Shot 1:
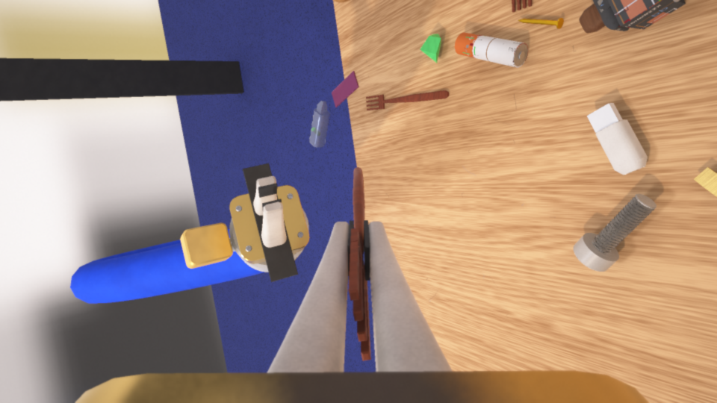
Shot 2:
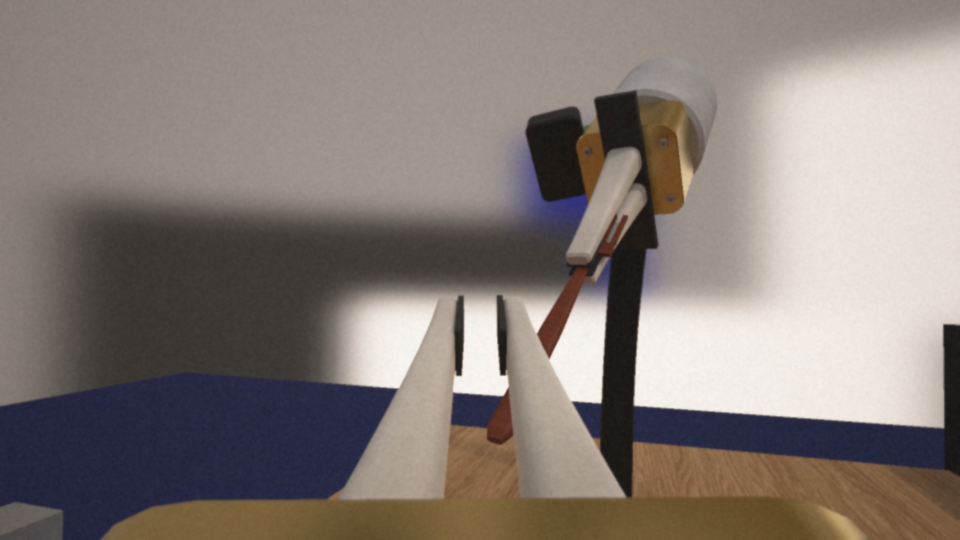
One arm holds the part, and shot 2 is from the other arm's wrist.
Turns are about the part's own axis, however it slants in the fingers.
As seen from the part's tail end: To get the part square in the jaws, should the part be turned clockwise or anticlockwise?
clockwise
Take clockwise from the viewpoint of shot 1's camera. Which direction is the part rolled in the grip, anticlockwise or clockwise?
anticlockwise
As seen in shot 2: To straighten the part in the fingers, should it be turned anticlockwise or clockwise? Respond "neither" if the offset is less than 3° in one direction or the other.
anticlockwise
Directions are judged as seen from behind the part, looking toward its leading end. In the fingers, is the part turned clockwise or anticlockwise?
anticlockwise
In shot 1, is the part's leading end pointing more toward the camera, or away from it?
away
